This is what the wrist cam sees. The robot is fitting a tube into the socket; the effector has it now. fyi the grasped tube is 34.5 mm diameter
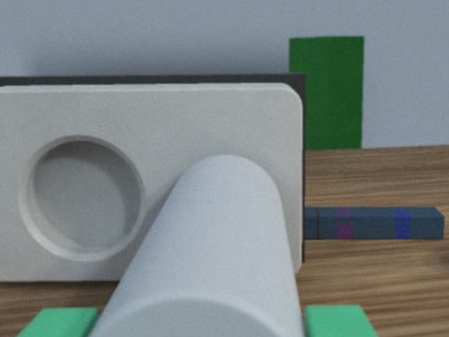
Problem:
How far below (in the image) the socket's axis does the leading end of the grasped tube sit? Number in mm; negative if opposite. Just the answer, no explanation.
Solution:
+3
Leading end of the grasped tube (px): (225, 210)
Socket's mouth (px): (81, 199)
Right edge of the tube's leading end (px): (281, 210)
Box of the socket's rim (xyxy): [24, 142, 139, 255]
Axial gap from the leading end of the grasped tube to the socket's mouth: 3 mm
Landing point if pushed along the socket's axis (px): (226, 208)
